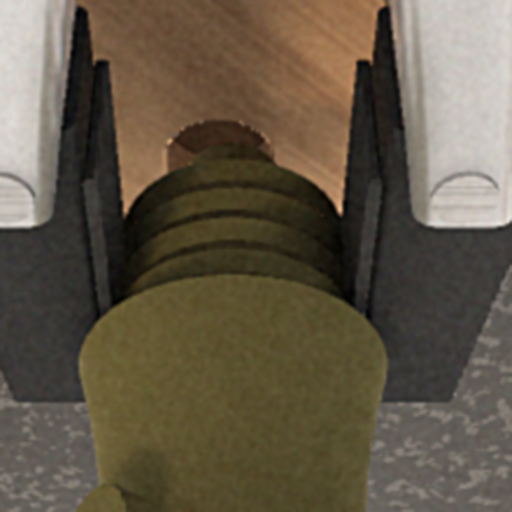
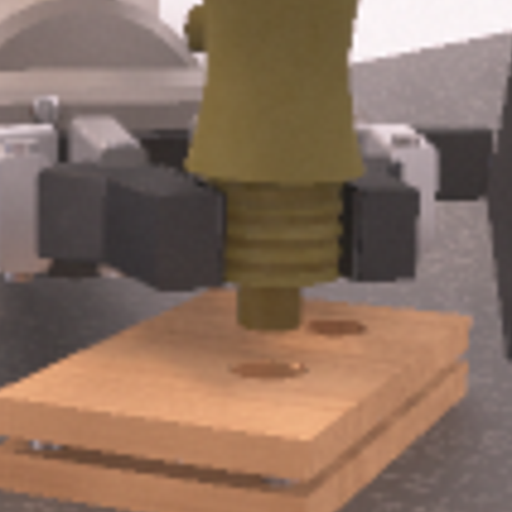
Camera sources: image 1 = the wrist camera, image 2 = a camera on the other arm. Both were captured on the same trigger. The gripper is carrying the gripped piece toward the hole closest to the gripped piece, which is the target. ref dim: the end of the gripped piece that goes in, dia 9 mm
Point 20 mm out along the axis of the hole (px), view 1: (215, 325)
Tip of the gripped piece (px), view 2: (269, 325)
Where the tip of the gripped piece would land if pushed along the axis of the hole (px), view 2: (267, 363)
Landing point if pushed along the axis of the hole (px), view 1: (233, 135)
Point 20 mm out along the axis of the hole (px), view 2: (271, 228)
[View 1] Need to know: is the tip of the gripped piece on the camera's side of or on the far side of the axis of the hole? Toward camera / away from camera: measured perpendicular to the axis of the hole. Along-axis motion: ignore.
Camera's side
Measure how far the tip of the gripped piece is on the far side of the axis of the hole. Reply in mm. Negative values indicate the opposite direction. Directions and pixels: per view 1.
-3.4
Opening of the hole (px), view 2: (267, 369)
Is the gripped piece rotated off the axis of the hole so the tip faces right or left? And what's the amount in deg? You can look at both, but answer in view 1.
1 deg left
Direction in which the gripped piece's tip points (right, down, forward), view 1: [0.00, -0.79, 0.61]
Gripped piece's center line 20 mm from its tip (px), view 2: (274, 183)
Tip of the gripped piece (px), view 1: (232, 177)
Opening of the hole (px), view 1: (219, 160)
